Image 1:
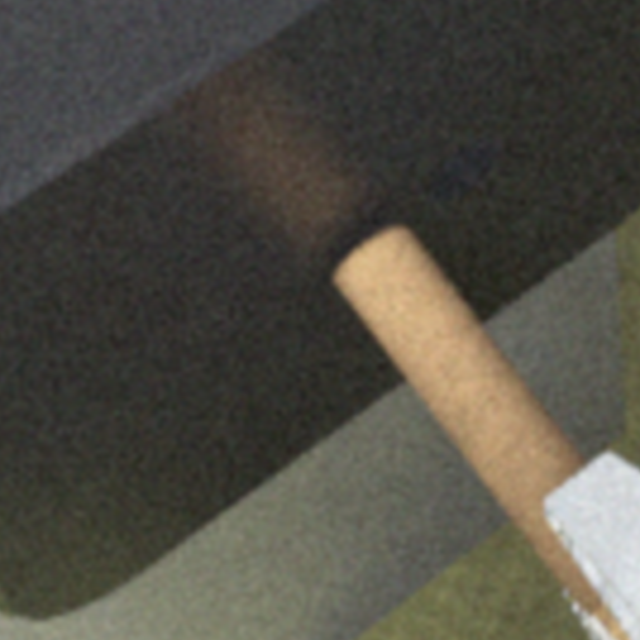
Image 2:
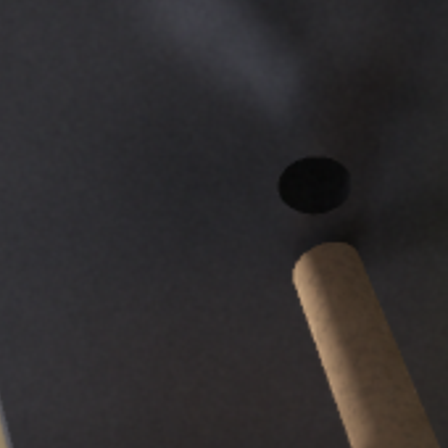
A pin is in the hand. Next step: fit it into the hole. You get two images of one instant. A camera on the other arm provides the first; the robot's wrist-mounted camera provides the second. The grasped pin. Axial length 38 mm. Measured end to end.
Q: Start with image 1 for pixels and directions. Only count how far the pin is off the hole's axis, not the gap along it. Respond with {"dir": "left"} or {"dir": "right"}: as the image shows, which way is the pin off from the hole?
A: {"dir": "left"}
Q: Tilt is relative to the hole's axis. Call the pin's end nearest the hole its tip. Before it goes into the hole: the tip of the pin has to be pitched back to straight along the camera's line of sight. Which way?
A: Away from the lens
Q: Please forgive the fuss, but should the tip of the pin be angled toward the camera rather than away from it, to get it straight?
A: No
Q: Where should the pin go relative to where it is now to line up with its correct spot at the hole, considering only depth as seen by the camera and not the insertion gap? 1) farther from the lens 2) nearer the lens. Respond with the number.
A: 1
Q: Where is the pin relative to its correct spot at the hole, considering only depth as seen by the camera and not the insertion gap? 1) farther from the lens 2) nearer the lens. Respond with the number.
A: 2
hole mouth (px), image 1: (464, 170)
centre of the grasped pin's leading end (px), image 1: (369, 250)
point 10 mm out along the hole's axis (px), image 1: (529, 244)
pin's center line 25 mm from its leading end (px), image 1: (532, 468)
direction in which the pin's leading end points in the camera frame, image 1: [-0.62, -0.75, 0.20]
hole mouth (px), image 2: (315, 185)
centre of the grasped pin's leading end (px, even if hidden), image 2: (325, 266)
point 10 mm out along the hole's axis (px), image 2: (319, 246)
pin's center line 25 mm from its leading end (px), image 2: (390, 433)
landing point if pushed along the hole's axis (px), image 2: (325, 261)
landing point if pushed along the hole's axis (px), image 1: (363, 244)
